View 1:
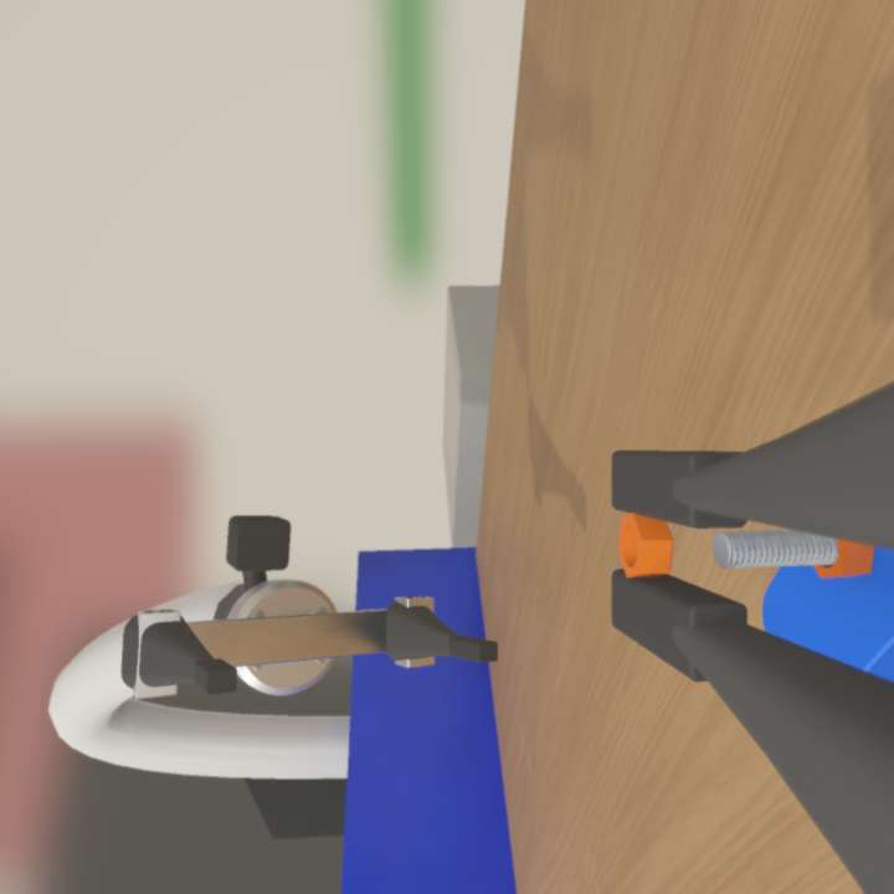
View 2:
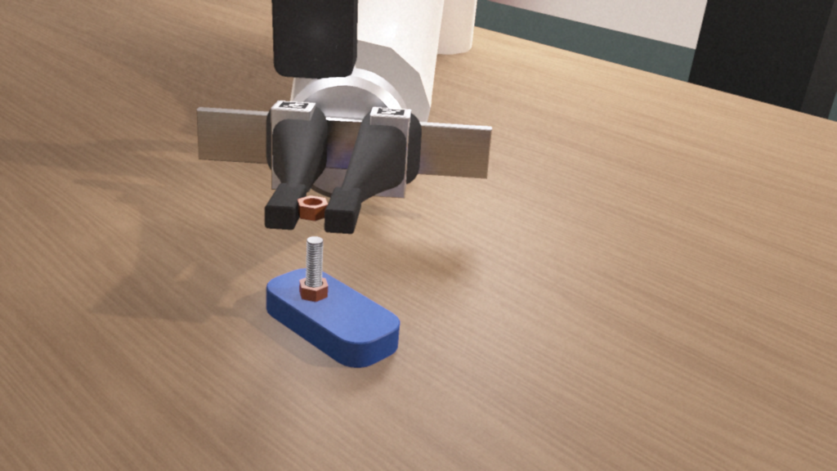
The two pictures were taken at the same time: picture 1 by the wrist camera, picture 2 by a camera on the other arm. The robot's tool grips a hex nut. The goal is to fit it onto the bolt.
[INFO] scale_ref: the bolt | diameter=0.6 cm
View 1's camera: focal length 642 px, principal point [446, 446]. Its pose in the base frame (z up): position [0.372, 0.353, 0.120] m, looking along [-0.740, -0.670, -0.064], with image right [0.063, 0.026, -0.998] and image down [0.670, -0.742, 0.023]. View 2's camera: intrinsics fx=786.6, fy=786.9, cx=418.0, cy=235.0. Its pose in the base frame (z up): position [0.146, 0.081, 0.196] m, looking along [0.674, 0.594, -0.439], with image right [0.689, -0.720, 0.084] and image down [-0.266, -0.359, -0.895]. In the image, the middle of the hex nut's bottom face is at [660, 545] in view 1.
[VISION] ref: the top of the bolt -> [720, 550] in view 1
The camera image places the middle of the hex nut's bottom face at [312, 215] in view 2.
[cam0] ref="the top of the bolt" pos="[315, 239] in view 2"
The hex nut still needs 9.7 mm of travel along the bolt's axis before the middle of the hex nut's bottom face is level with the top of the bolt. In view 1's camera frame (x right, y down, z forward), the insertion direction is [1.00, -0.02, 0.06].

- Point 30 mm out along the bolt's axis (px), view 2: [317, 160]
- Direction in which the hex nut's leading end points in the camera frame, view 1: [1.00, 0.00, 0.08]
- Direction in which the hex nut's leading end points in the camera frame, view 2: [-0.06, 0.90, 0.43]
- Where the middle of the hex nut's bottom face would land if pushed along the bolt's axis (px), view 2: [311, 240]
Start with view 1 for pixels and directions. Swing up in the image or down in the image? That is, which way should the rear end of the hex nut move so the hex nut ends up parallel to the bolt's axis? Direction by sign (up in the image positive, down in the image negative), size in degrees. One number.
-1
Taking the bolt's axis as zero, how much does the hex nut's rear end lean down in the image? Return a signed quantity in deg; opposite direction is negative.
-1
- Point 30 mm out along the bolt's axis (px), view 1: [537, 556]
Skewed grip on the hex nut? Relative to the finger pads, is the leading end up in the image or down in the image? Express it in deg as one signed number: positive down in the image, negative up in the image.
0
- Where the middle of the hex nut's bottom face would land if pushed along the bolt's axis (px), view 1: [718, 543]
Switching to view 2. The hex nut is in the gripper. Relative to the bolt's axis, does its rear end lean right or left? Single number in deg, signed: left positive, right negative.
1
